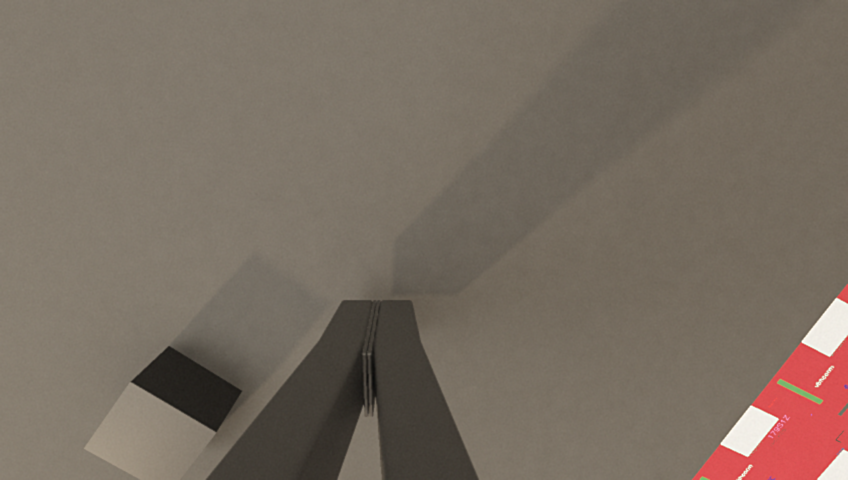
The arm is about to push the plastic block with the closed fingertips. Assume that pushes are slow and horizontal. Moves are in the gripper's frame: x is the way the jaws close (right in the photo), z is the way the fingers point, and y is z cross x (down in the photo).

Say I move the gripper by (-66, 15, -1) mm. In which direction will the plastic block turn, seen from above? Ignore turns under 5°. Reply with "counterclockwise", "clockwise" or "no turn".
counterclockwise

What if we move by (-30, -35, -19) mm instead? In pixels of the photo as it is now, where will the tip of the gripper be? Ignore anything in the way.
(219, 220)

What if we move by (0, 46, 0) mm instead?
(381, 463)

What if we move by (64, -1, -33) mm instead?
(681, 399)

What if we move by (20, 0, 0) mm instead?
(451, 326)
